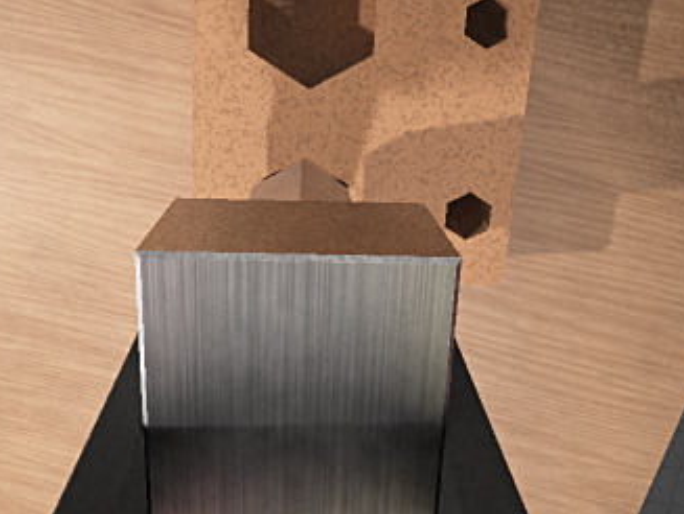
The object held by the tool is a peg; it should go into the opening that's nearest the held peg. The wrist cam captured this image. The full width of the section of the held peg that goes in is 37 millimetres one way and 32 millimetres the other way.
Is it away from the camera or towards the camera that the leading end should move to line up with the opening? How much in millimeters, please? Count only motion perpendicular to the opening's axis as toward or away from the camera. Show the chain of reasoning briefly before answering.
Leading end at [299, 213], opening at [303, 205]
Gap along the axis ≈ 24.1 mm
Pushed straight in, it lands at [306, 196]
Its miss has a component of 9.5 px towards the camera
Scale that way ≈ 2.54 px/mm
Offset = 9.5 / 2.54 = 3.7 mm
So: Away, 3.7 mm
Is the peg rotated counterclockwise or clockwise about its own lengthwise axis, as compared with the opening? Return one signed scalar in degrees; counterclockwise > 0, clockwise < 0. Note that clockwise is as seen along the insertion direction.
1
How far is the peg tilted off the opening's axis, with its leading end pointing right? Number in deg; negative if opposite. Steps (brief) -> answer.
Leading end at [299, 213]
50 mm back along its center line: [298, 266]
If it were straight, that would be at [281, 263]
The difference has a component of 17.2 px right
At about 3.79 px/mm, that's 17.2 / 3.79 = 4.5 mm
Its tail end leans asin(4.5 / 50) = 5° that way, so its leading end points left
So: -5
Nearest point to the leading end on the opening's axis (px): [297, 223]
